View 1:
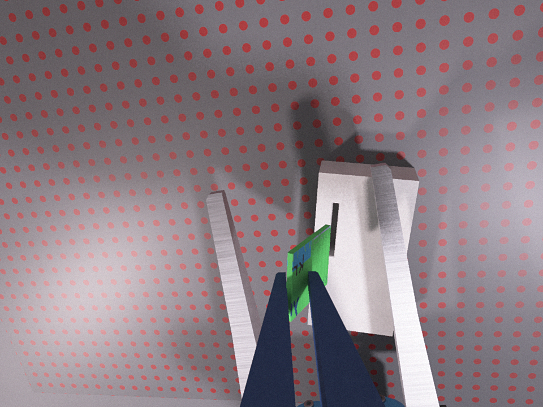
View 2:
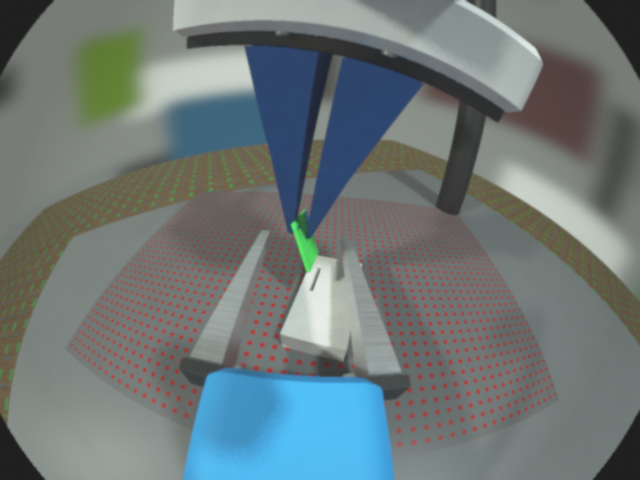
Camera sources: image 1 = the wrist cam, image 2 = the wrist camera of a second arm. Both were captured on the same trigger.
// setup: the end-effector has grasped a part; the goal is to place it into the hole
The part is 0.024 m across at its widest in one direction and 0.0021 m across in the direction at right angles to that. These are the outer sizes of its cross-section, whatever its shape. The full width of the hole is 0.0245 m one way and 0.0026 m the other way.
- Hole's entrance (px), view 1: [333, 230]
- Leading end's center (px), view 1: [326, 254]
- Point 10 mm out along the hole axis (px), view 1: [332, 242]
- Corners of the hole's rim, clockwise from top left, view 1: [332, 202], [339, 203], [334, 256], [327, 256]
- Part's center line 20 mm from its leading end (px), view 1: [304, 274]
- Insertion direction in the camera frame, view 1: [0.18, -0.39, 0.90]
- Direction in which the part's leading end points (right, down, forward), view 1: [0.48, -0.24, 0.84]
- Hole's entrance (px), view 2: [315, 278]
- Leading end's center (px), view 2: [313, 262]
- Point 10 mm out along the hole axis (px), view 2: [316, 267]
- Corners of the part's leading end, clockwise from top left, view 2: [315, 253], [318, 252], [310, 272], [307, 273]
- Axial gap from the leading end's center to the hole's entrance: 16.2 mm
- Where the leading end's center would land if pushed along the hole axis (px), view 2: [312, 279]
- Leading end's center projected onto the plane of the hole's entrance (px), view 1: [329, 234]
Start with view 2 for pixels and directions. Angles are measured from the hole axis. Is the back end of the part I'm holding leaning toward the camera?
No.
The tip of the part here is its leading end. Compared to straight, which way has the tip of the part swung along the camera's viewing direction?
Toward the camera
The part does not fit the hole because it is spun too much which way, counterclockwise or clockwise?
counterclockwise
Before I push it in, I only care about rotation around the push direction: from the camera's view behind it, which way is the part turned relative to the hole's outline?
Counterclockwise
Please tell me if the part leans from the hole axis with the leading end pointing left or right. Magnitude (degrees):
17° right
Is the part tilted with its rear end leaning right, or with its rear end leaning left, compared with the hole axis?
Left
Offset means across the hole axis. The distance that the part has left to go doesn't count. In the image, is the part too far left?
Yes
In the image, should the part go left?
No
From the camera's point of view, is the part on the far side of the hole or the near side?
The near side
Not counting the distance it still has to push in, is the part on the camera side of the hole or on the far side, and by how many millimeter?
On the camera side, 1.8 mm.
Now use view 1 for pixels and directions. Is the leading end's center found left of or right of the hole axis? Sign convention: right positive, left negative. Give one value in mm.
-1.5
